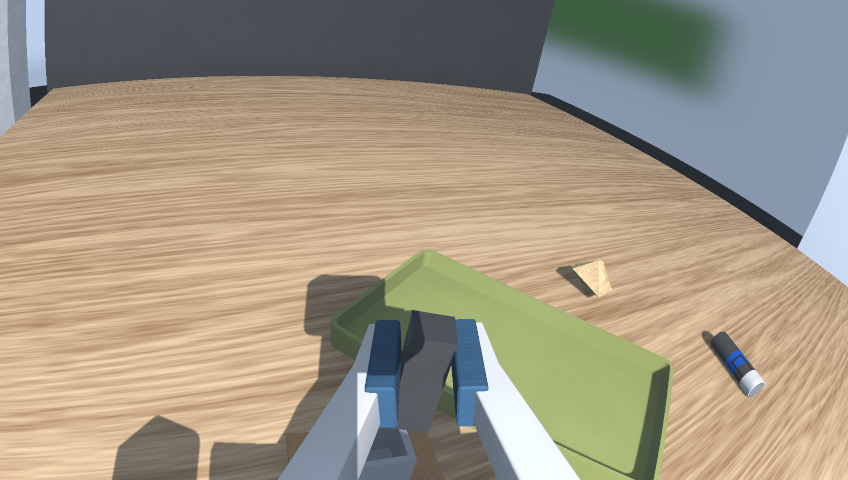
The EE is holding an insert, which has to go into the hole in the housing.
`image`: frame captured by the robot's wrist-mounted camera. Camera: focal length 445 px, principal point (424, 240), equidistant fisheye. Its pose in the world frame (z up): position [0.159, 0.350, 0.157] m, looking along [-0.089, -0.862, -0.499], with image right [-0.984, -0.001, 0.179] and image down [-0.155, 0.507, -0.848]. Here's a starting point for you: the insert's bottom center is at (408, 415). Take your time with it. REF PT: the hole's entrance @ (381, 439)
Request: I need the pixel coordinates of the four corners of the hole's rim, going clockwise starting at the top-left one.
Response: (355, 425), (396, 420), (407, 454), (365, 460)

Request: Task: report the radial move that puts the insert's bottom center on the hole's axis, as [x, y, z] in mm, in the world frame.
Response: [7.0, 3.9, 0.0]

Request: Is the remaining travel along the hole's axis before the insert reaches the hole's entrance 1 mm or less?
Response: no

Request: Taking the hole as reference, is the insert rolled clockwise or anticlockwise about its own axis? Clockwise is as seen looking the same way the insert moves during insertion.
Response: clockwise

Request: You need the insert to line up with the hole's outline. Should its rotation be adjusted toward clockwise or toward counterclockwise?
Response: It should be adjusted toward counterclockwise.

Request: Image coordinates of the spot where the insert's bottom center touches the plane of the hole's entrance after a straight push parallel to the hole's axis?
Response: (404, 432)

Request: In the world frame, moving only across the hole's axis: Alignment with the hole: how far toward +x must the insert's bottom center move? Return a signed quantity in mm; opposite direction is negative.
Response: 7.0

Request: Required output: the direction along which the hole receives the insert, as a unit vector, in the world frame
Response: [0.00, 0.00, -1.00]

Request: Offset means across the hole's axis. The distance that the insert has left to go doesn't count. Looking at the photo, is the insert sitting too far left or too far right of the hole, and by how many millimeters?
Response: Too far right, 6.4 mm

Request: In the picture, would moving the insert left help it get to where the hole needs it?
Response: Yes

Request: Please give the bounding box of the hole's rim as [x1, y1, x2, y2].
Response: [355, 420, 407, 460]

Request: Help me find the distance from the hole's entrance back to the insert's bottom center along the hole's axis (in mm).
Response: 9.1 mm

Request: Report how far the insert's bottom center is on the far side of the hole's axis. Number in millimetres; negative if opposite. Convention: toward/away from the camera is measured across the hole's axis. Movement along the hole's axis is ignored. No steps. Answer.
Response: 4.9

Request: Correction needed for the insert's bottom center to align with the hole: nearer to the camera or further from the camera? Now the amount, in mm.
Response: nearer, 4.9 mm

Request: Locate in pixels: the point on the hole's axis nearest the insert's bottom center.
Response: (384, 423)

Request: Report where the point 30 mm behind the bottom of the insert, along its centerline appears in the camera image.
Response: (430, 341)

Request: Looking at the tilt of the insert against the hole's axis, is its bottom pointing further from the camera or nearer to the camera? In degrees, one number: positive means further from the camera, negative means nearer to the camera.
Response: -4.4

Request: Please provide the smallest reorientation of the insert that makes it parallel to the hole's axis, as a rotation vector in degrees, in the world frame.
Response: [-4, 1, 0]

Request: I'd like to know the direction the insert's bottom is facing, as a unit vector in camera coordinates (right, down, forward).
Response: [-0.20, 0.88, 0.43]
